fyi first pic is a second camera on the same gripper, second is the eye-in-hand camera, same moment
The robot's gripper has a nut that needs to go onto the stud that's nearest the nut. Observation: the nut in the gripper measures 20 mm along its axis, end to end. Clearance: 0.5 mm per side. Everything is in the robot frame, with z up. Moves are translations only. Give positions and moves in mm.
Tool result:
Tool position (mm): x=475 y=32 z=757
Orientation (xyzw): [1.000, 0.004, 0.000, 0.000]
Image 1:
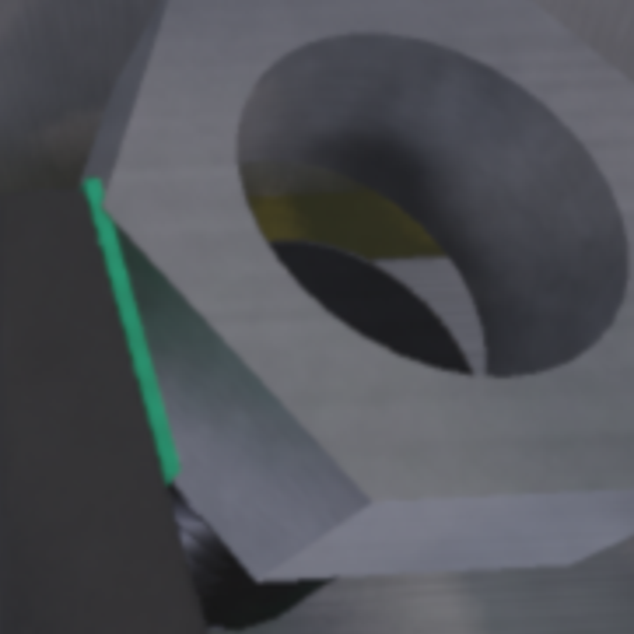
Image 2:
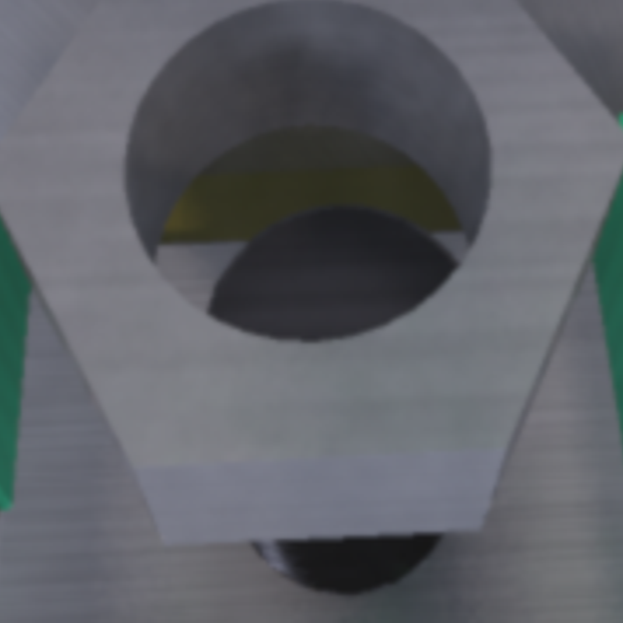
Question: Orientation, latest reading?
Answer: [1.000, 0.004, 0.000, 0.000]
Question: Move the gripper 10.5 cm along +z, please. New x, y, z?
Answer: x=475 y=32 z=862
